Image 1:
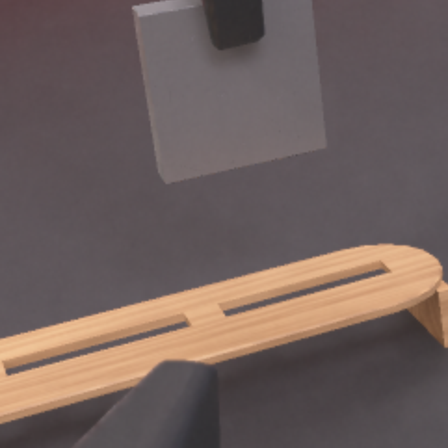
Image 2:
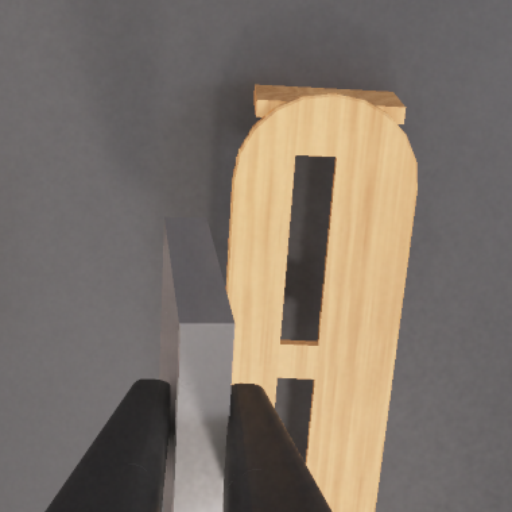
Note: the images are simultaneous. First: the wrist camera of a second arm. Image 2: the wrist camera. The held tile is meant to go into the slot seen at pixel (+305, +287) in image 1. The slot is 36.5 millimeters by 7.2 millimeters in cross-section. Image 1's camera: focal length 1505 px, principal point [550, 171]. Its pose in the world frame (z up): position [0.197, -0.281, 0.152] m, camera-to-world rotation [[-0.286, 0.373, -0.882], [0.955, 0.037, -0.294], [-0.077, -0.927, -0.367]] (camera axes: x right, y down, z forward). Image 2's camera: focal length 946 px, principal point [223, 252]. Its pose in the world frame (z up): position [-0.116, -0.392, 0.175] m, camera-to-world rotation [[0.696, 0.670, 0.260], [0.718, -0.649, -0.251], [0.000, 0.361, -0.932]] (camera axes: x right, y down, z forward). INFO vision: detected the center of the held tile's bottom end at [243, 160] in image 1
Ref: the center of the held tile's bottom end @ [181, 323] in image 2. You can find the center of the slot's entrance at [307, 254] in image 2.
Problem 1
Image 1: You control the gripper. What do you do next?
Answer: Tilt the held tile's back end 6° farther from the camera, pivoting on its leading end. Shift the held tile 8.8 mm right and 20.2 mm closer to the camera. Then slide it straight in.
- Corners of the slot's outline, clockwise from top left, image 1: [217, 303], [380, 260], [392, 271], [226, 316]
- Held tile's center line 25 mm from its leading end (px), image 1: [229, 54]
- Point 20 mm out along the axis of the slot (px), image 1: [292, 201]
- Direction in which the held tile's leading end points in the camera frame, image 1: [0.02, 0.89, 0.45]
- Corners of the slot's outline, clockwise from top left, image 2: [295, 155], [336, 157], [318, 345], [279, 344]
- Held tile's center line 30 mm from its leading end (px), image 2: [195, 423]
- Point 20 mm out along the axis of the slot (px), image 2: [317, 299]
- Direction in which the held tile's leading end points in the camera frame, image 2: [-0.10, -0.36, 0.93]
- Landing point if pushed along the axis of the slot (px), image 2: [186, 268]
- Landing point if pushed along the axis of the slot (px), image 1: [259, 256]
